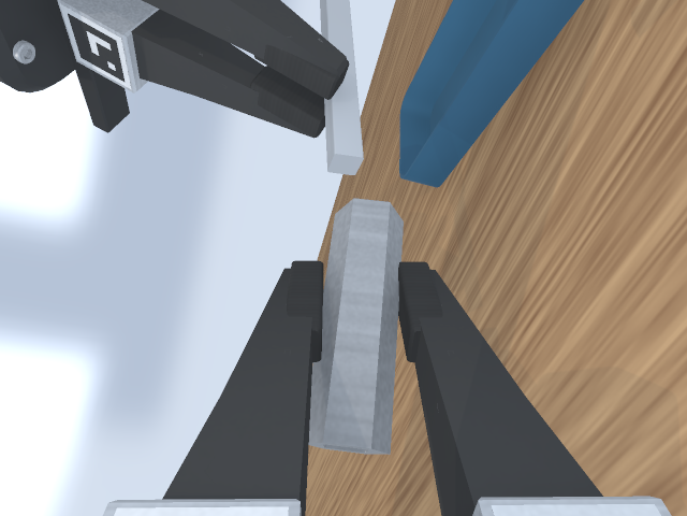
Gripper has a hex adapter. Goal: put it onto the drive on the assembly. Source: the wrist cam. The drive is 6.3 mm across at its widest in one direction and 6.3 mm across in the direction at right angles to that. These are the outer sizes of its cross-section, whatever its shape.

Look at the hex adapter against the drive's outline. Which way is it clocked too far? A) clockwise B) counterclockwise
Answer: B

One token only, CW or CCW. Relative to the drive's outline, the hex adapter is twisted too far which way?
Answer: CCW

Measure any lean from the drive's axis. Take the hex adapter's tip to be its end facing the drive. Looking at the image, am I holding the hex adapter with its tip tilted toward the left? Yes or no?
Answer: No

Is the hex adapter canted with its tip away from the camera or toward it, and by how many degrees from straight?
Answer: Tip away from the camera, 3.9°

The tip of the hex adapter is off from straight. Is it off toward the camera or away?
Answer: away

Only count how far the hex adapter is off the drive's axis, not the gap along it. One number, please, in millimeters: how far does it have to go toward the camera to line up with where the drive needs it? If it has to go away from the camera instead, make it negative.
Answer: +1 mm

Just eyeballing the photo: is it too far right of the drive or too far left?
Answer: It's too far right.

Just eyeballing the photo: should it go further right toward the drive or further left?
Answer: It should go further left.
